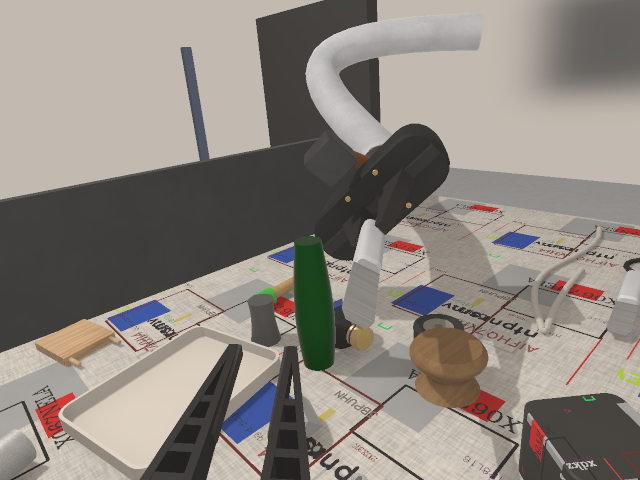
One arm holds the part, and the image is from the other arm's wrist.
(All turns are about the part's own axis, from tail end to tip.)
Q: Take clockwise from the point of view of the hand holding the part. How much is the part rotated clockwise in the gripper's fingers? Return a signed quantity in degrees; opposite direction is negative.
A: 18
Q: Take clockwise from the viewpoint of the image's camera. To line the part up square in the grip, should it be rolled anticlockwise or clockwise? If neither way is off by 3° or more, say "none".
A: clockwise
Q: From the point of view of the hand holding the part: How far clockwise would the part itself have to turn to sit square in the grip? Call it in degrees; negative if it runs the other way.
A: -18
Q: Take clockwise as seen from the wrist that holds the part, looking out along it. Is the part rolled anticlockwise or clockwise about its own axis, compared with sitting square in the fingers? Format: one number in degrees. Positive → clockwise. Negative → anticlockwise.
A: 18
